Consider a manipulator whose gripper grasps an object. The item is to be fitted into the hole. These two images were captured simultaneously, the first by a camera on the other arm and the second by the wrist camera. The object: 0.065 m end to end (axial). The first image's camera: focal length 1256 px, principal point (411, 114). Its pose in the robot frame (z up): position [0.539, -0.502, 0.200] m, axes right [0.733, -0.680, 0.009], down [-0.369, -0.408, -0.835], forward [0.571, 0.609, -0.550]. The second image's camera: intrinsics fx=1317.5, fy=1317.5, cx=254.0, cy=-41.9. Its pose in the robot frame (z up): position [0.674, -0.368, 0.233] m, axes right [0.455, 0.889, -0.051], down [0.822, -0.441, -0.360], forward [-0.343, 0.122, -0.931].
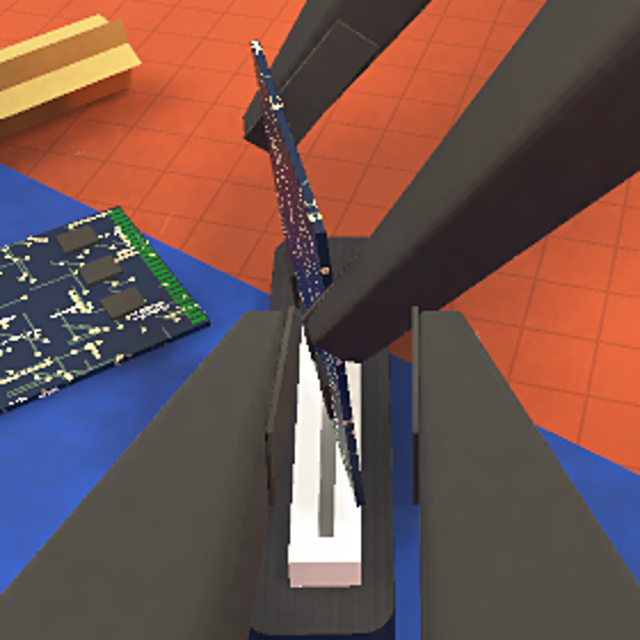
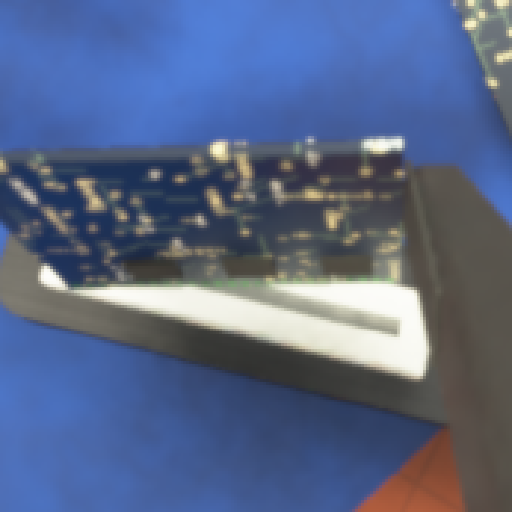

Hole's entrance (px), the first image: (328, 422)
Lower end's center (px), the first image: (327, 395)
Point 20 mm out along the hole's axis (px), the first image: (325, 346)
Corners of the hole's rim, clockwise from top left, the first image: (324, 327), (338, 326), (334, 537), (316, 538)
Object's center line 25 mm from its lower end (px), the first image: (312, 302)
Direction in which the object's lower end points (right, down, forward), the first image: [0.06, 0.79, 0.61]
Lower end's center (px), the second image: (234, 281)
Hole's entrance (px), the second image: (237, 288)
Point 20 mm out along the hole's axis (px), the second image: (228, 270)
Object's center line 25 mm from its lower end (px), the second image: (214, 241)
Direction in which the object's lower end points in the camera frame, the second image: [0.10, 0.44, 0.89]
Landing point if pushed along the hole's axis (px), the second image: (237, 287)
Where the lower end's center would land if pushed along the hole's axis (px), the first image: (328, 422)
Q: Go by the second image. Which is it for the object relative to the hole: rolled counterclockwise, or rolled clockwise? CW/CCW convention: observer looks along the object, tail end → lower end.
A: Counterclockwise
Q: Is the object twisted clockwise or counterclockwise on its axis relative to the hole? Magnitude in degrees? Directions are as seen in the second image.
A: 14° counterclockwise
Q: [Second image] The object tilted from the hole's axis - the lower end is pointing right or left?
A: Right
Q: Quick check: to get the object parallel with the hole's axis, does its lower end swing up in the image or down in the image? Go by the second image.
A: Up
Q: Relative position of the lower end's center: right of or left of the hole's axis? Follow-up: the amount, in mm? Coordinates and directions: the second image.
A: 0.0 mm
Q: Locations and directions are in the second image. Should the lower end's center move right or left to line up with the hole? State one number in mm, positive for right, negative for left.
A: 0.0
